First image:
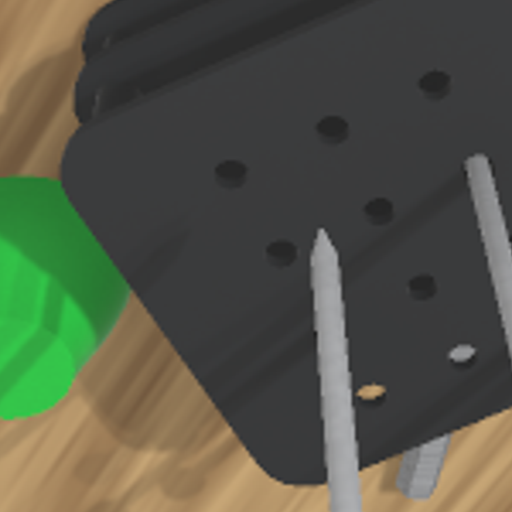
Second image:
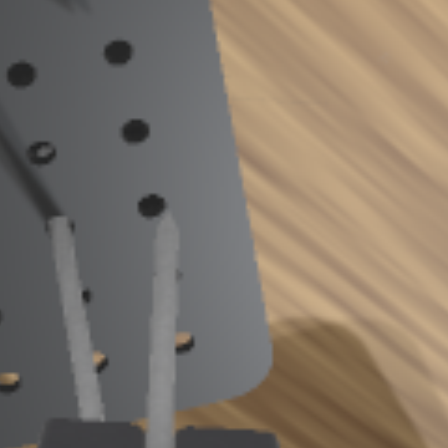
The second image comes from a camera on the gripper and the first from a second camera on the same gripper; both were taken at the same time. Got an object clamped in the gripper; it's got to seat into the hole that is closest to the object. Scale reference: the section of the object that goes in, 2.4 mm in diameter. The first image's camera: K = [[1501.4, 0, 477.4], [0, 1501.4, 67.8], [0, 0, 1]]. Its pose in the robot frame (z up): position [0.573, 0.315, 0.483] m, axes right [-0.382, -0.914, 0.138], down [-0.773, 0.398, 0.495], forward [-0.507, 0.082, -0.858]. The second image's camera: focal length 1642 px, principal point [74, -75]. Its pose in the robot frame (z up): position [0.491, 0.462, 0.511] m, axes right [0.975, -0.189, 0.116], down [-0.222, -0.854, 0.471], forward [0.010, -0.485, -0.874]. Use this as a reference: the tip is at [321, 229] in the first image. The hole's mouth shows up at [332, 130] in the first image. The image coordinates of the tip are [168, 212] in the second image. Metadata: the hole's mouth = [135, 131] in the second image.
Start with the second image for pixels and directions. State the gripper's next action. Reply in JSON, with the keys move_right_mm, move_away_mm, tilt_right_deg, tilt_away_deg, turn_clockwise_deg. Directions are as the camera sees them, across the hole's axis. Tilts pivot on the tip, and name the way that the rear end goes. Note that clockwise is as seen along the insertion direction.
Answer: {"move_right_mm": -1.3, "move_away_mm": 1.5, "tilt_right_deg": 10, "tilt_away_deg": 4, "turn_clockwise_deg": 0}
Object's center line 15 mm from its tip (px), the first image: [333, 358]
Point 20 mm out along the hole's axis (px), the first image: [344, 246]
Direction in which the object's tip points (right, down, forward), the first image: [-0.14, -0.65, 0.75]
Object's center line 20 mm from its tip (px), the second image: [163, 333]
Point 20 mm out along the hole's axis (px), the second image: [162, 238]
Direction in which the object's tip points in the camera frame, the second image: [0.07, -0.44, 0.89]
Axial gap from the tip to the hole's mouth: 17.8 mm
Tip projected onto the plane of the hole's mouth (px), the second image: [143, 119]
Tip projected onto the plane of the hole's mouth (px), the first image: [313, 127]
